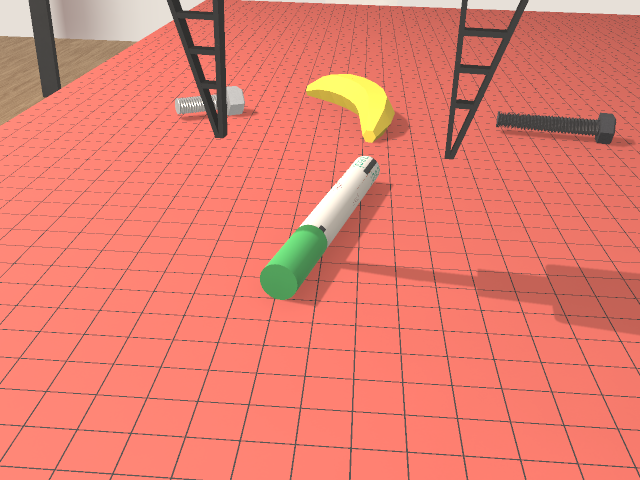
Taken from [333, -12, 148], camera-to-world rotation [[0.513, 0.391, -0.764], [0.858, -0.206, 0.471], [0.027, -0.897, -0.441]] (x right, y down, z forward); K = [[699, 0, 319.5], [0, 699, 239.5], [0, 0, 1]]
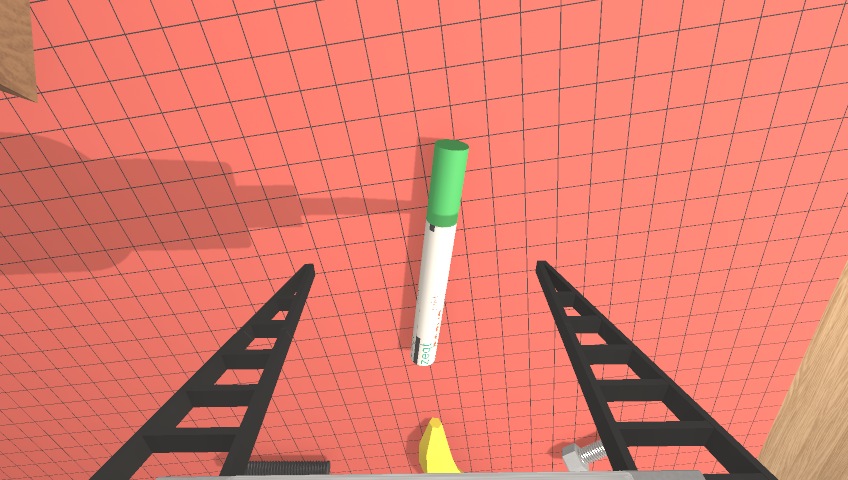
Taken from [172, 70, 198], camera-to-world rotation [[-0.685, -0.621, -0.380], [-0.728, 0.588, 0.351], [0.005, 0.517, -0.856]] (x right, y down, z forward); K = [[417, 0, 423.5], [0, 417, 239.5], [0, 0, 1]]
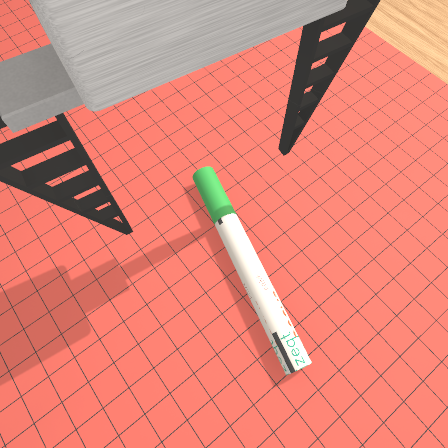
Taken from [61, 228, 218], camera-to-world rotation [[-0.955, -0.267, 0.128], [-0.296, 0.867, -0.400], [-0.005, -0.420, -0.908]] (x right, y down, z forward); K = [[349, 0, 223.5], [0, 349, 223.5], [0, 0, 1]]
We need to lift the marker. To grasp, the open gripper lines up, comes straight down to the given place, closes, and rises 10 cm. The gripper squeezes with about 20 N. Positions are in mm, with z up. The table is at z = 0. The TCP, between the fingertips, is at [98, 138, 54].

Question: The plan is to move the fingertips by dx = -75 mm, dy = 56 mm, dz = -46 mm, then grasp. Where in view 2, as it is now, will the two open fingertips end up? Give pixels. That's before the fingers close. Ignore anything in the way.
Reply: [367, 348] and [515, 346]

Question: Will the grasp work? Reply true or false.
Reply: true

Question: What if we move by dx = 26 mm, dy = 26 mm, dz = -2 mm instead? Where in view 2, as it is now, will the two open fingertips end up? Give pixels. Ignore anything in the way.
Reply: [228, 263] and [448, 260]

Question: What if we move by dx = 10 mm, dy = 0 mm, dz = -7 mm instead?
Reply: [300, 245] and [518, 242]
